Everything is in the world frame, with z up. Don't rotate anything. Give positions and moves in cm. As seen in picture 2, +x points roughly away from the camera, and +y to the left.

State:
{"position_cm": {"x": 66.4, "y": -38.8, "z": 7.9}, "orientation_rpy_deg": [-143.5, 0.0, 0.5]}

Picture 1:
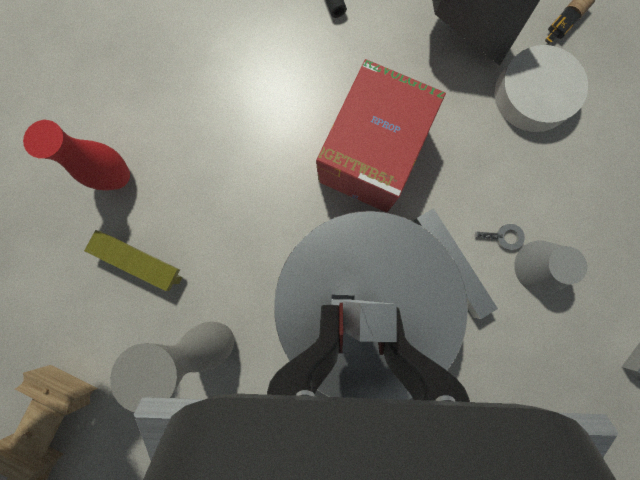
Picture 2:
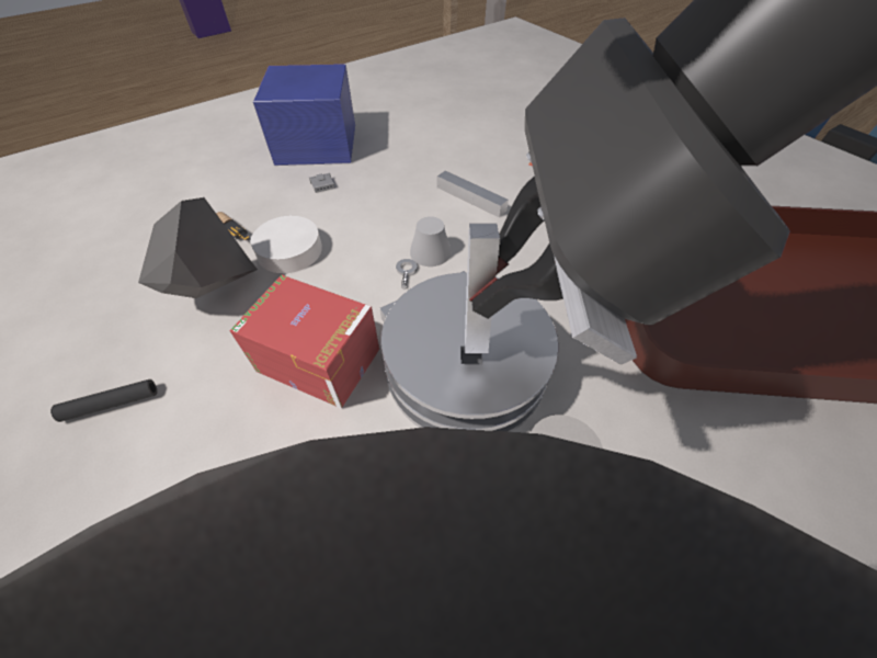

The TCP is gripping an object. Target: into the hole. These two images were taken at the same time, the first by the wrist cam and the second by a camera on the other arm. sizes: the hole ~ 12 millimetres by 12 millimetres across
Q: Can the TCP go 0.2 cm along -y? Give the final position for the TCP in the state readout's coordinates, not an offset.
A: {"x": 66.4, "y": -39.0, "z": 7.9}
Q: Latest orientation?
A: [-143.5, 0.0, 0.5]
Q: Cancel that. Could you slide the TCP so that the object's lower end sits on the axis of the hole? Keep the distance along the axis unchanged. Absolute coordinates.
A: {"x": 66.4, "y": -38.6, "z": 7.9}
